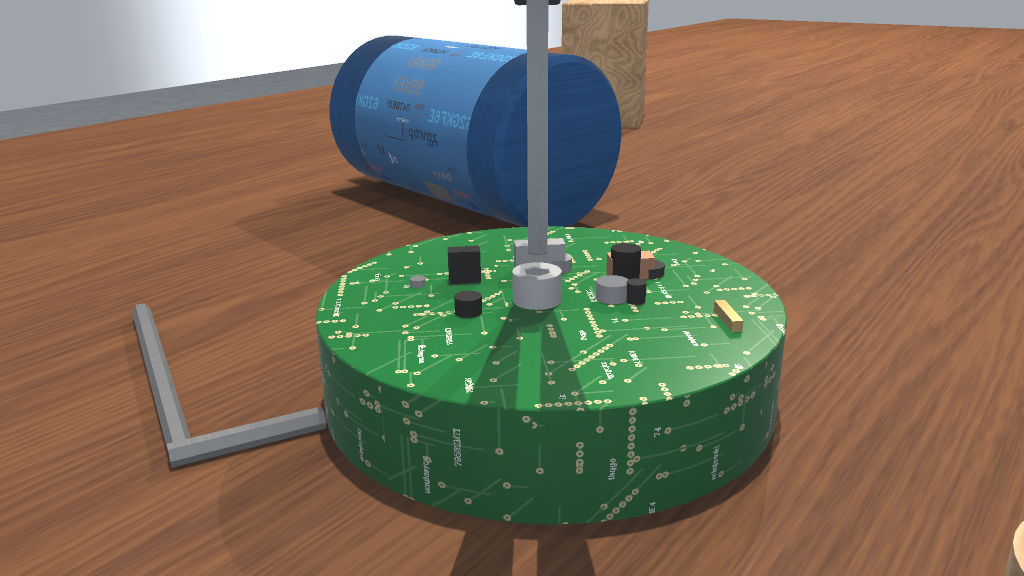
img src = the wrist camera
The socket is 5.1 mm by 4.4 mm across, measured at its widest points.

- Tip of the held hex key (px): (537, 252)
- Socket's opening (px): (536, 270)
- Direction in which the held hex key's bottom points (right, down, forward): [0.01, 0.93, 0.37]
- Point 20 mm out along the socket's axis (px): (536, 172)
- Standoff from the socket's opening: 0.0037 m
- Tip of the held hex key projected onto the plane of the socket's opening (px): (537, 269)

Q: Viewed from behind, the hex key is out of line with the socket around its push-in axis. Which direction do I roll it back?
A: Counterclockwise

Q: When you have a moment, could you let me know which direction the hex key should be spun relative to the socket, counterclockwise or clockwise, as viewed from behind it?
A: Counterclockwise

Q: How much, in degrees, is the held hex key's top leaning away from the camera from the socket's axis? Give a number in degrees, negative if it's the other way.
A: 0

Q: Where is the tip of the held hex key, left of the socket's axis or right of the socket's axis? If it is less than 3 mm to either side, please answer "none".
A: none
